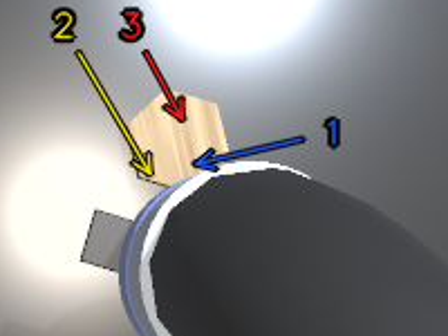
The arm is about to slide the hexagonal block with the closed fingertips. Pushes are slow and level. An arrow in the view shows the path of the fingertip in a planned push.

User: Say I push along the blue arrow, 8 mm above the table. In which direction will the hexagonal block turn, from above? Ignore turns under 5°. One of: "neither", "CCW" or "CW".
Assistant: CW

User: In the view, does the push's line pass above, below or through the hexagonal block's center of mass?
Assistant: Below it

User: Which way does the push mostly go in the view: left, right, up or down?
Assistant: left
